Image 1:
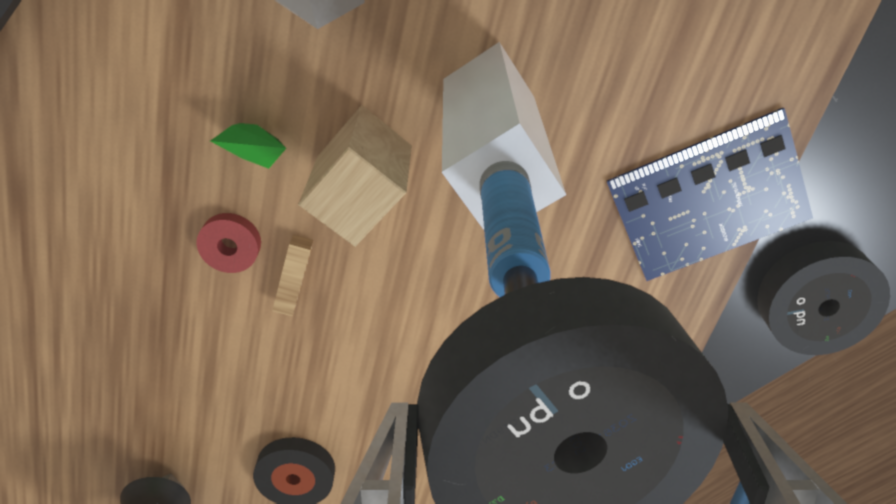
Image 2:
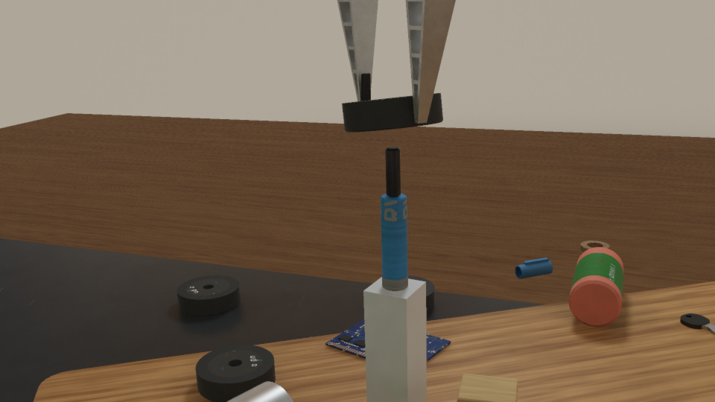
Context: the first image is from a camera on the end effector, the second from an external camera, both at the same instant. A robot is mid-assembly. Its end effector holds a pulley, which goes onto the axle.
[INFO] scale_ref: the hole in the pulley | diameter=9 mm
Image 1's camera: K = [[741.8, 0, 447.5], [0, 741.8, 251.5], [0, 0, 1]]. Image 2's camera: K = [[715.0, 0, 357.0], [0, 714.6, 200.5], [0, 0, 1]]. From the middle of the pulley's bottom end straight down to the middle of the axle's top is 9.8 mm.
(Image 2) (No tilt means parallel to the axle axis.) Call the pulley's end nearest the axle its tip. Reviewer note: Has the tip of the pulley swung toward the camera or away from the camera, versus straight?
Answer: The tip has swung 8° toward the camera.

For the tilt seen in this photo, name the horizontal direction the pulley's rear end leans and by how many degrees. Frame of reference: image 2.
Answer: Left, 5°

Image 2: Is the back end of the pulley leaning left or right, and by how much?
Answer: Left, 5°

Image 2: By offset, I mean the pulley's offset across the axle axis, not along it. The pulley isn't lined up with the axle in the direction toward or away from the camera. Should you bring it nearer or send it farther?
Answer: Nearer

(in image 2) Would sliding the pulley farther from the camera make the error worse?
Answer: Yes

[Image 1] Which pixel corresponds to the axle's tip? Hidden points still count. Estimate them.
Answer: (531, 348)

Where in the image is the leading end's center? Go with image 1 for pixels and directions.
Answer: (555, 395)

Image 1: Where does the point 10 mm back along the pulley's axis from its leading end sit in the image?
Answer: (572, 434)

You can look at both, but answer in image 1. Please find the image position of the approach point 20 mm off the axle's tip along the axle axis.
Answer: (543, 422)

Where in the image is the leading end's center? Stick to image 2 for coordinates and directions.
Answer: (393, 126)

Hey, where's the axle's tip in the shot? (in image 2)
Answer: (392, 147)

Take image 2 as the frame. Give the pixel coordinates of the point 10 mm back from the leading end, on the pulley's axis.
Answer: (392, 106)

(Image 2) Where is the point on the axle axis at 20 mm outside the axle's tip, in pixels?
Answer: (391, 108)

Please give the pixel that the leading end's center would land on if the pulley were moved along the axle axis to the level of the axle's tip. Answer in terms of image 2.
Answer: (394, 145)

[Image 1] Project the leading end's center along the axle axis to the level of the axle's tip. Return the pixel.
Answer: (548, 361)

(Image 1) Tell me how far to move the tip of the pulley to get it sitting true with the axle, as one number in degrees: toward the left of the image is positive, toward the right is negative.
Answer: -9°

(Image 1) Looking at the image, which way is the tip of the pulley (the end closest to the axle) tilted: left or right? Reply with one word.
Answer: left
